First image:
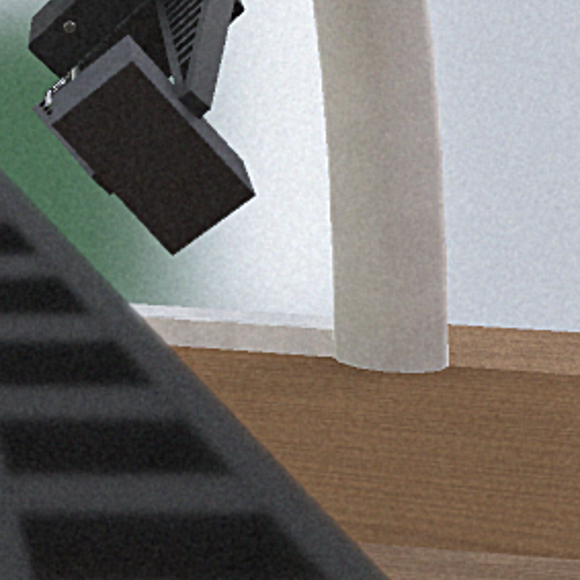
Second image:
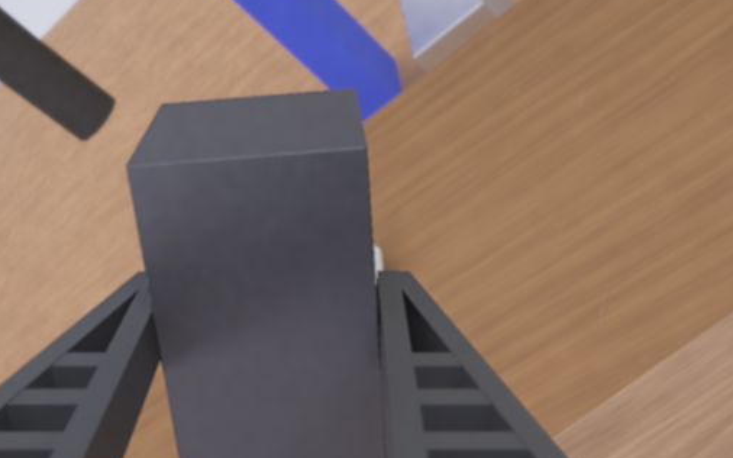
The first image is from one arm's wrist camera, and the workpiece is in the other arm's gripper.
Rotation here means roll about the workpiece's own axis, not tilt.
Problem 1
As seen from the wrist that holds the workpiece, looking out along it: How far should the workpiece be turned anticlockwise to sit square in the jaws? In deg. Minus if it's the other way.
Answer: -4
